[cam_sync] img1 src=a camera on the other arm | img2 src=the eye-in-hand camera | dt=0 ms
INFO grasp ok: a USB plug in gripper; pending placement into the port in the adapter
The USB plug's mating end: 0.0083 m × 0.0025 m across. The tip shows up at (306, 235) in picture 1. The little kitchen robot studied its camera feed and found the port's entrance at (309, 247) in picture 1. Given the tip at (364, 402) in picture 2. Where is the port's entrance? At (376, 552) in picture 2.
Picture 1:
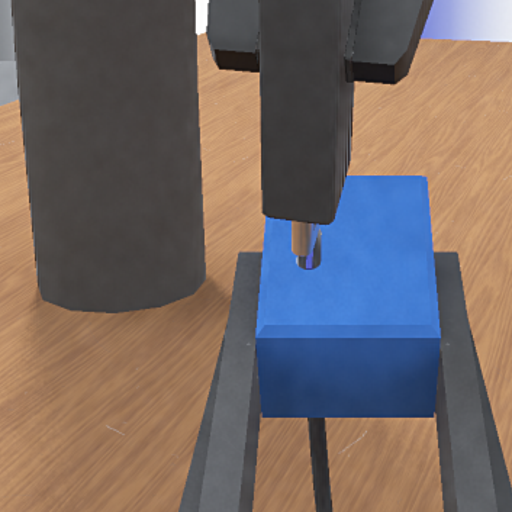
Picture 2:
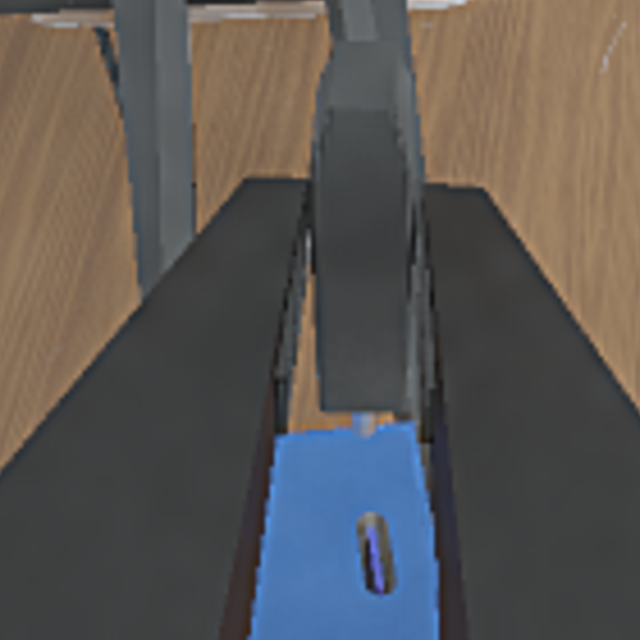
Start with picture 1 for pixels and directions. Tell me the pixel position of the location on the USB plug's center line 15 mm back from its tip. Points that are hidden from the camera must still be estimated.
(308, 130)
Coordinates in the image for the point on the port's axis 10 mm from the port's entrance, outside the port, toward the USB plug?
(307, 187)
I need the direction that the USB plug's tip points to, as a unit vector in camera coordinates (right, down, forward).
[-0.04, 0.75, 0.66]
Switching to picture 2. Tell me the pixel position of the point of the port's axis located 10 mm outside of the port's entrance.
(380, 492)
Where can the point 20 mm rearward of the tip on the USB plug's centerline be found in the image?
(364, 265)
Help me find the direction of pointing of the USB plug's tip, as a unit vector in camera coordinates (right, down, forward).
[0.00, 0.77, 0.64]
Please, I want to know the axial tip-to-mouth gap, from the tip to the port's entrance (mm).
10
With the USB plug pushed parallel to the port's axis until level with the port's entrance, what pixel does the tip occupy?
(361, 465)
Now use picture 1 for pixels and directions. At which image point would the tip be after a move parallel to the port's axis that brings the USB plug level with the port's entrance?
(308, 299)
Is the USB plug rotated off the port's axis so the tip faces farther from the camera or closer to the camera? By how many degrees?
1° closer
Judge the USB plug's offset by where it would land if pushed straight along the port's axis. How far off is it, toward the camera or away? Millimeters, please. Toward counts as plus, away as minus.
+10 mm
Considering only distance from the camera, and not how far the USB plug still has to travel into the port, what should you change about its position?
Move it farther from the camera
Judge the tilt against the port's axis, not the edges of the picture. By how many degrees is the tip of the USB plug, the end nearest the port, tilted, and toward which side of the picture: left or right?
2° to the left
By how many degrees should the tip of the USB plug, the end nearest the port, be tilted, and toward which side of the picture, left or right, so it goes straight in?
2° to the right
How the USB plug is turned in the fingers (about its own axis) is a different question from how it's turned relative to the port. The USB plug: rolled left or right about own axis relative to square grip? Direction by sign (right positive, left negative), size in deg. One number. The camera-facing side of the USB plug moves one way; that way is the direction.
0
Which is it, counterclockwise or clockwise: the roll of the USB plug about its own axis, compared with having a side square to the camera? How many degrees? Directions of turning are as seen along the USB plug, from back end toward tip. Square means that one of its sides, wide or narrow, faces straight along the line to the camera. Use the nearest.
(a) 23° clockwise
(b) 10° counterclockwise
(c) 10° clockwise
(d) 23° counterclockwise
c
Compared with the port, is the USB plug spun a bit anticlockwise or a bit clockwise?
clockwise
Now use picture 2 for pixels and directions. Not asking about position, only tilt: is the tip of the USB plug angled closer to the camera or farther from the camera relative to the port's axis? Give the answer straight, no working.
Farther
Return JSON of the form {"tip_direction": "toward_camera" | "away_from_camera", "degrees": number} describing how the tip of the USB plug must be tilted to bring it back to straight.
{"tip_direction": "toward_camera", "degrees": 2}
